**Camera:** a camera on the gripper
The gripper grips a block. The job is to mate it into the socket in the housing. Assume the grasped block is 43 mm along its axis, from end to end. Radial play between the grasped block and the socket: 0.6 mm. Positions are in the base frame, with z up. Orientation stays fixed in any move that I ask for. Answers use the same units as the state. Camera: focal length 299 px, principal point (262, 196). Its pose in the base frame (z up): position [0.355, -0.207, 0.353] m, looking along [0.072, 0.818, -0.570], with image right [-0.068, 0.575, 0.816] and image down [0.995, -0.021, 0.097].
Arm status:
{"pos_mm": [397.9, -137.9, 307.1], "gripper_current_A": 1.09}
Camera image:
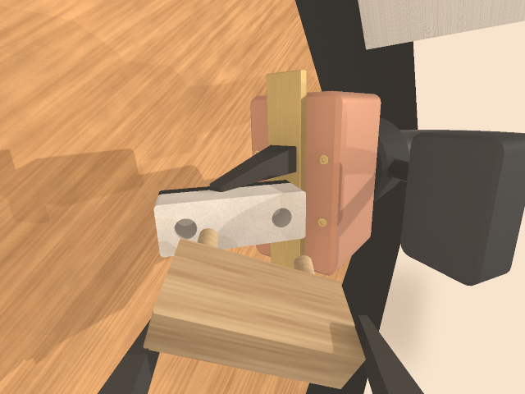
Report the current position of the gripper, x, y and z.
[397.9, -137.9, 307.1]
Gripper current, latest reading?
1.09 A
